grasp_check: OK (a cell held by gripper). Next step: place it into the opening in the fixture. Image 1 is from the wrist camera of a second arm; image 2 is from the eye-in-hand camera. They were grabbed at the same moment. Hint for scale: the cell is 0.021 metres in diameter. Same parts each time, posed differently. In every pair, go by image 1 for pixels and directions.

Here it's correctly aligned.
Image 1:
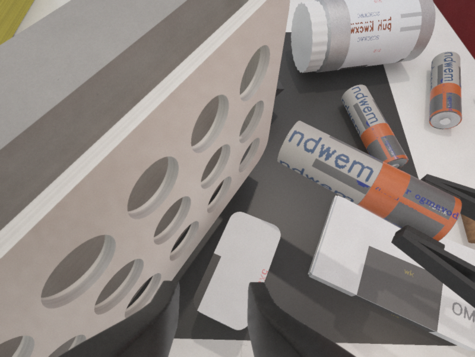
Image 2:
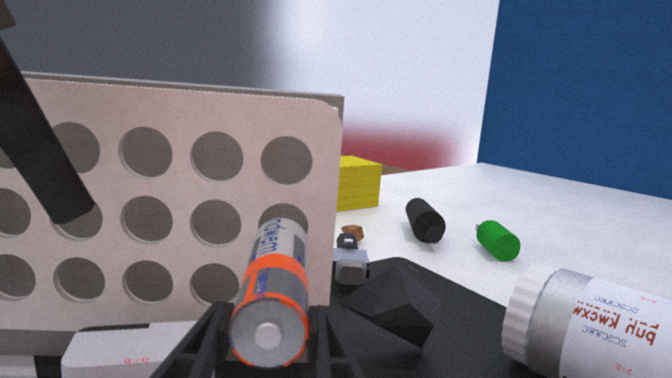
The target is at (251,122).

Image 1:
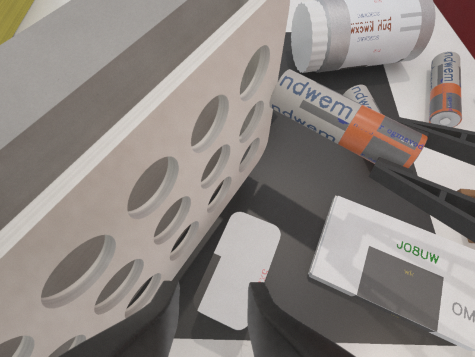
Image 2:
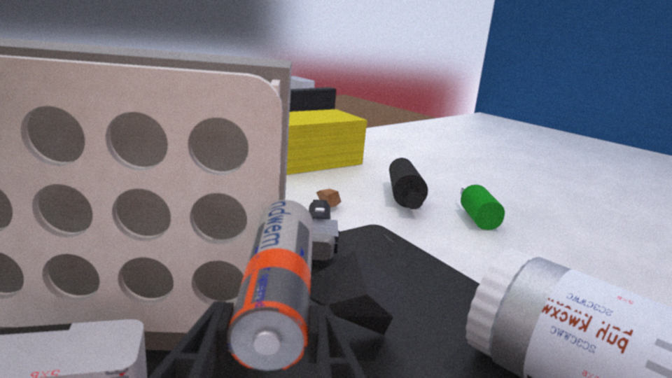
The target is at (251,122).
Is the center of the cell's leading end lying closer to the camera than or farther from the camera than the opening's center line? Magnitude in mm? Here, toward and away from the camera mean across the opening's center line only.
17.0 mm farther

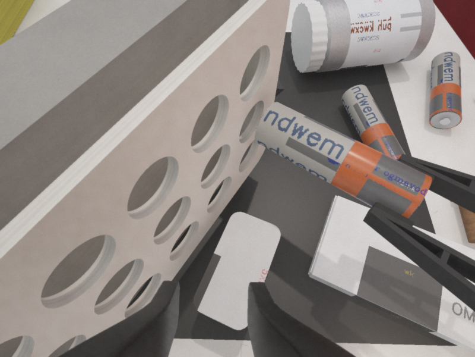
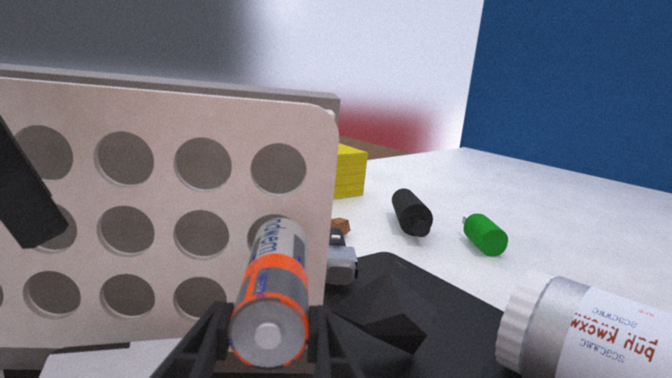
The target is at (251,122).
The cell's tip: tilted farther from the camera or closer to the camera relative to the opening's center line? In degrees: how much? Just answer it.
3.8 degrees farther
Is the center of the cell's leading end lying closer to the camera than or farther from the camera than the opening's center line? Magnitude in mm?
0.5 mm farther
